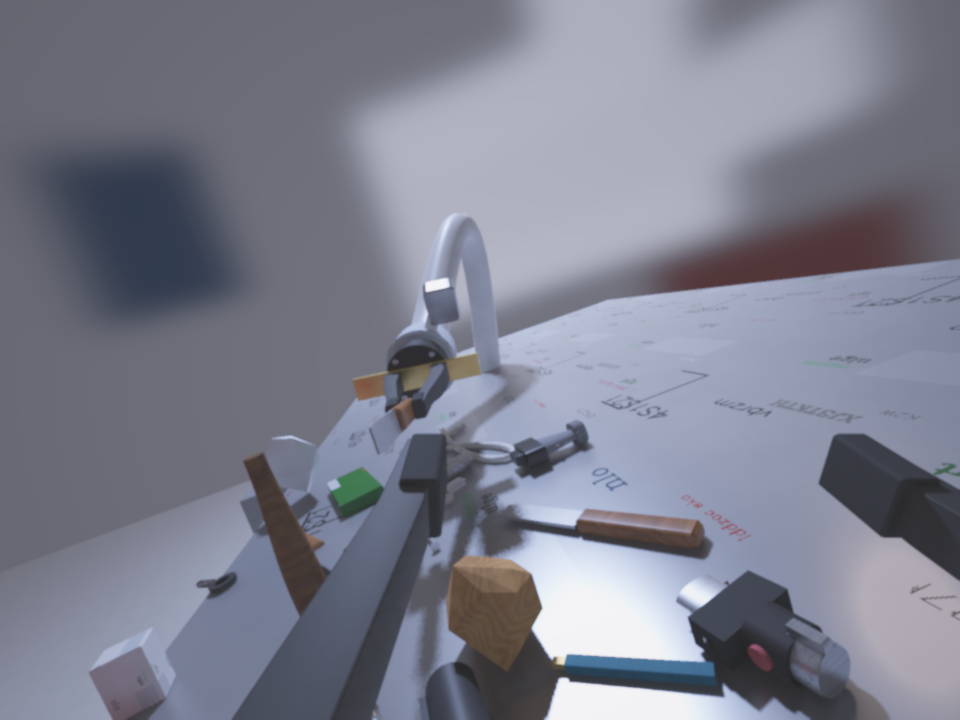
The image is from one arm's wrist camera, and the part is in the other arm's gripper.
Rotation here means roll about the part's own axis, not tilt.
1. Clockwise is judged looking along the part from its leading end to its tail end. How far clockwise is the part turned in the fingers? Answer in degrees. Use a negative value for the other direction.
-7
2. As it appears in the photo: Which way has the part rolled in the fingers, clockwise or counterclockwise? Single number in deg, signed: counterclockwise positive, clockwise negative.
7
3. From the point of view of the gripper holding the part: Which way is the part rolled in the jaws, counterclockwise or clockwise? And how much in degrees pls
7° clockwise
